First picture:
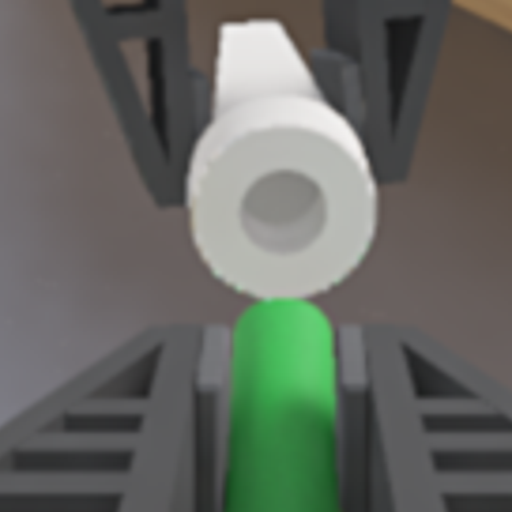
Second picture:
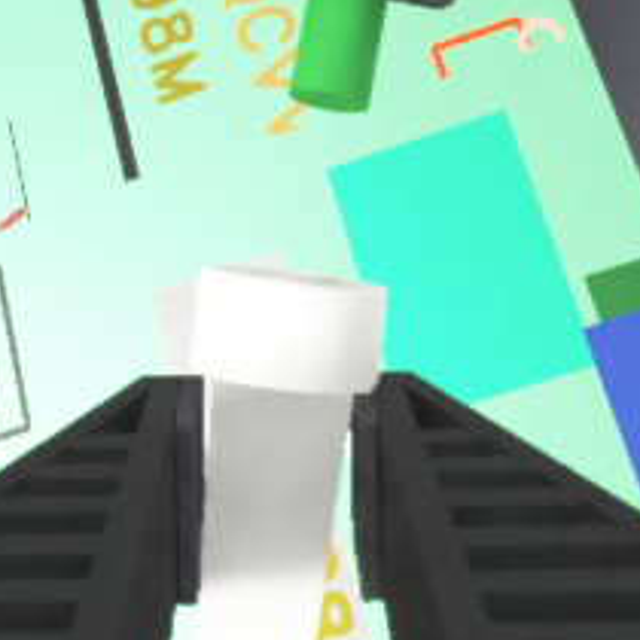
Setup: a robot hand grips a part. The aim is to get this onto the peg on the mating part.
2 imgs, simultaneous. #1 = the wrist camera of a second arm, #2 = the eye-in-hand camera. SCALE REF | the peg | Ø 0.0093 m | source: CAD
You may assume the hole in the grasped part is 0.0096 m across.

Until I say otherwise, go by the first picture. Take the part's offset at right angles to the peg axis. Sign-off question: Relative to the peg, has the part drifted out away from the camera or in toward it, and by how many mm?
In toward the camera, 1.9 mm
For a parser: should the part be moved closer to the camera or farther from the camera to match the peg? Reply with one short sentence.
It should be moved farther from the camera.
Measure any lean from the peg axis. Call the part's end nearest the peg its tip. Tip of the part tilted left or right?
Right
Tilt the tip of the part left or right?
Left
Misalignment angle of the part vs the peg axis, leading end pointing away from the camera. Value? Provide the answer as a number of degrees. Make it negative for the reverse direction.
-9
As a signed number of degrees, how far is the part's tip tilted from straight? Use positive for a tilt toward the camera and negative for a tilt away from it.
+9°
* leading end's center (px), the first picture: (284, 212)
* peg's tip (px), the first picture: (282, 339)
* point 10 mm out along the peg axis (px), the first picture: (282, 280)
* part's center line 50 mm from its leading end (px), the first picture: (258, 80)
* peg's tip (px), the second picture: (328, 101)
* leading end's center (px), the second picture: (294, 276)
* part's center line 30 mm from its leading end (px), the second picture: (261, 575)
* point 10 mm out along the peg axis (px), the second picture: (312, 188)
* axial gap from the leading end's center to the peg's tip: 20.0 mm
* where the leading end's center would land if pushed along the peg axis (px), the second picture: (327, 97)
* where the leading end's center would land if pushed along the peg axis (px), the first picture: (284, 322)
